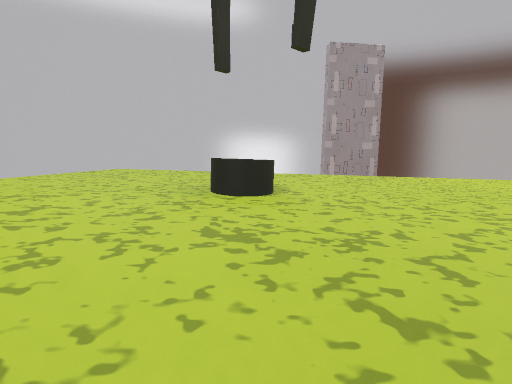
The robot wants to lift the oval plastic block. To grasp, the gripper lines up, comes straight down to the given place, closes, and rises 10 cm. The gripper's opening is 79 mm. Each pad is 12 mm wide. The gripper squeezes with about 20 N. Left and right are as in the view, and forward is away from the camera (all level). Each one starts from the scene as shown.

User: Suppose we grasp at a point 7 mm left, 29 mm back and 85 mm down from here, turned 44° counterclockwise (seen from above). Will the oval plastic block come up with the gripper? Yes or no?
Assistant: Yes

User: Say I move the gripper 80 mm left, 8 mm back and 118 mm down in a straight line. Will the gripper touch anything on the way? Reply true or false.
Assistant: true

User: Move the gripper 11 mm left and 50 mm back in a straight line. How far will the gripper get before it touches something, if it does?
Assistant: All the way

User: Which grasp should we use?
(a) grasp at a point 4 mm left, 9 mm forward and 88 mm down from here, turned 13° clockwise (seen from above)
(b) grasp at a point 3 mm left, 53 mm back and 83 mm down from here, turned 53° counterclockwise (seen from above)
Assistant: (b)

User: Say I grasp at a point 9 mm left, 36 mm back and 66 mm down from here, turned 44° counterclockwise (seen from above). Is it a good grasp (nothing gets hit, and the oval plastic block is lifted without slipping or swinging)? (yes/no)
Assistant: no

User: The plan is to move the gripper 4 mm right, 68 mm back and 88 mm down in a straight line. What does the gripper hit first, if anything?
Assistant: The oval plastic block
